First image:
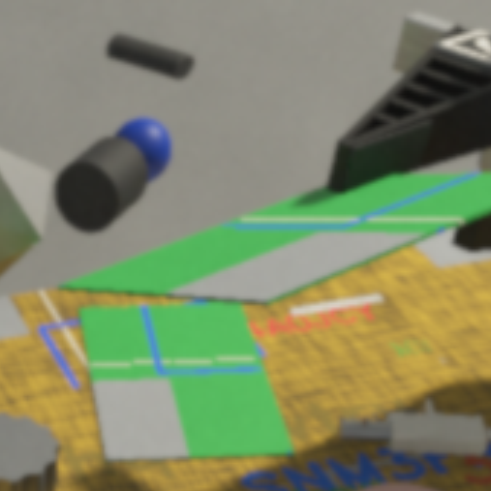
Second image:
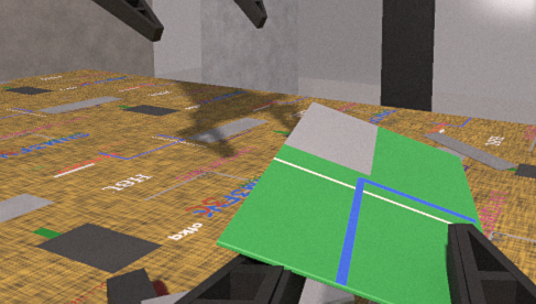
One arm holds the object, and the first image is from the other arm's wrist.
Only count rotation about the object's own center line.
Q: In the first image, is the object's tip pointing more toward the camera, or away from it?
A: toward

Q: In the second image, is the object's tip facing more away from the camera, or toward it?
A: away

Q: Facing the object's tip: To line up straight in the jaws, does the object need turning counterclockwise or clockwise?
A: clockwise
